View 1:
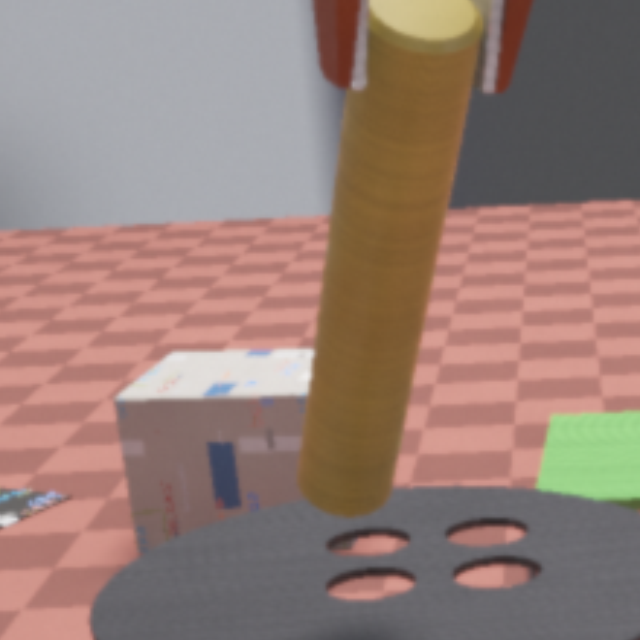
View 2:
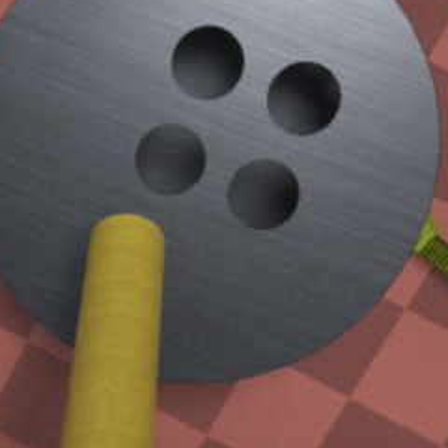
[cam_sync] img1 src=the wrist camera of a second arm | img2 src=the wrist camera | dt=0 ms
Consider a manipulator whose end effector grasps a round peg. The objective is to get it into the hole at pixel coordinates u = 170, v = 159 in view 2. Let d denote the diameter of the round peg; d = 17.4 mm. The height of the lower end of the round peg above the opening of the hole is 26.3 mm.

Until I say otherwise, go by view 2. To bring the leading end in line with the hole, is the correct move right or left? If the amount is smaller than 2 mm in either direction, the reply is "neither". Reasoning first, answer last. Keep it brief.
Leading end at (127, 238), hole at (170, 159)
Gap along the axis ≈ 26.3 mm
Pushed straight in, it lands at (134, 223)
Its miss has a component of 34.8 px left
Scale that way ≈ 3.89 px/mm
Offset = 34.8 / 3.89 = 8.9 mm
Answer: Right
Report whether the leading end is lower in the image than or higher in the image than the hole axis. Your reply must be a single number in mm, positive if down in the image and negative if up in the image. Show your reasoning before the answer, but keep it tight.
Leading end at (127, 238), hole at (170, 159)
Gap along the axis ≈ 26.3 mm
Pushed straight in, it lands at (134, 223)
Its miss has a component of 64.7 px down in the image
Scale that way ≈ 3.89 px/mm
Offset = 64.7 / 3.89 = 16.6 mm
Answer: 16.6
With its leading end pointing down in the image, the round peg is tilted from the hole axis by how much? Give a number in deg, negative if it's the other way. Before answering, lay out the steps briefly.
Leading end at (127, 238)
50 mm back along its center line: (110, 411)
If it were straight, that would be at (109, 280)
The difference has a component of 143.1 px down in the image
At about 5.13 px/mm, that's 143.1 / 5.13 = 27.9 mm
Its tail end leans asin(27.9 / 50) = 34° that way, so its leading end points up in the image
Answer: -34
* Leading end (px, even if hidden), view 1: (344, 485)
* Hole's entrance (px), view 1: (370, 582)
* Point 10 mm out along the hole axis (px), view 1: (365, 535)
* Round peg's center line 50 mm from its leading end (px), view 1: (377, 280)
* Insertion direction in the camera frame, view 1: [0.04, 0.92, 0.39]
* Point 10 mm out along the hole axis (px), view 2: (169, 162)
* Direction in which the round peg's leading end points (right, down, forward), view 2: [0.11, -0.73, 0.68]
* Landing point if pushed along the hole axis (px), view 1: (358, 618)
